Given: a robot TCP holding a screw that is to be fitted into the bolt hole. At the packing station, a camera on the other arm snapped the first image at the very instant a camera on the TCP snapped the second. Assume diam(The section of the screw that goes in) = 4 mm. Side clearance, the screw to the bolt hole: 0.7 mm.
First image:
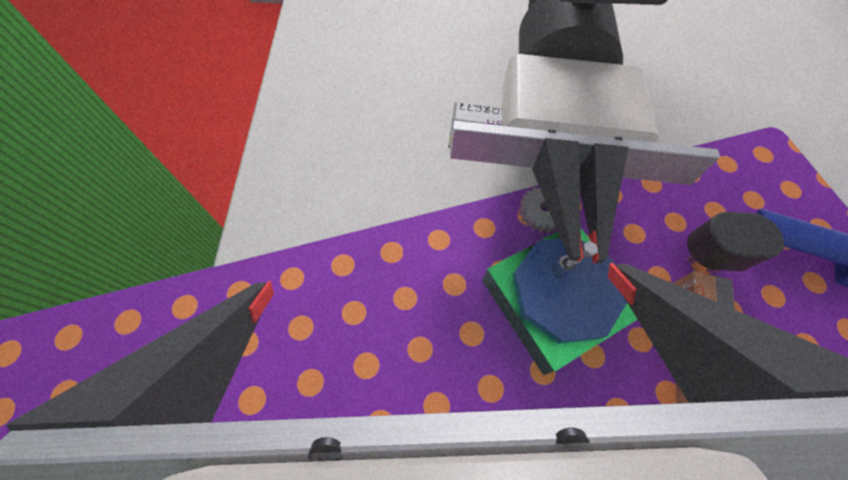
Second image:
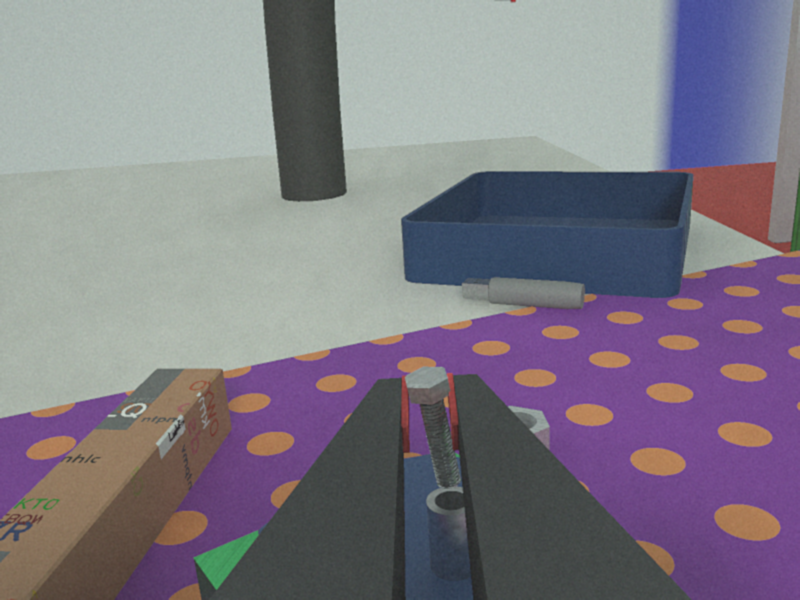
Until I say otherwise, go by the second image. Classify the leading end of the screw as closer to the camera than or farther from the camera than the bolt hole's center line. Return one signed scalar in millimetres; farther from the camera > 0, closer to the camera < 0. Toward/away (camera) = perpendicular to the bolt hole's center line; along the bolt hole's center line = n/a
2
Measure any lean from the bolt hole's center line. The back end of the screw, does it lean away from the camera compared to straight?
No
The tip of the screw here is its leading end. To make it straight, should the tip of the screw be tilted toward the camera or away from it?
The tip should be tilted 2.3° toward the camera.
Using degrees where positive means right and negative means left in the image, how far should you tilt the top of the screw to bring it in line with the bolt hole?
8.3°
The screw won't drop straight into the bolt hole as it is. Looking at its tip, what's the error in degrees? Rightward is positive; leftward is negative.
+8.3°
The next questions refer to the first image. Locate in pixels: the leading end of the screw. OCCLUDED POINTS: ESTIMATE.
(569, 264)
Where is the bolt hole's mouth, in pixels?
(567, 262)
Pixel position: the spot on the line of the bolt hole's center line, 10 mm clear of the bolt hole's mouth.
(574, 255)
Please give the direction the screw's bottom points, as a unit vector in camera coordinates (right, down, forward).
[-0.18, 0.43, 0.88]
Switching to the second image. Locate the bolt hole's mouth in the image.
(451, 500)
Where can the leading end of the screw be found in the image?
(449, 482)
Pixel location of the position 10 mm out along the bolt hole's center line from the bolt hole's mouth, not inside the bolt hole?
(449, 445)
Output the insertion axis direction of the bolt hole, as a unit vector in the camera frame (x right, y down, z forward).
[0.06, 0.94, 0.34]
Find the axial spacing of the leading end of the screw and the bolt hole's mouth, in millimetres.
2
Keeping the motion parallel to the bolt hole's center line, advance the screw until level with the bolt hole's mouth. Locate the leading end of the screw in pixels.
(449, 494)
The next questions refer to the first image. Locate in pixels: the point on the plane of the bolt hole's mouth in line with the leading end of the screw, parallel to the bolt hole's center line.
(568, 265)
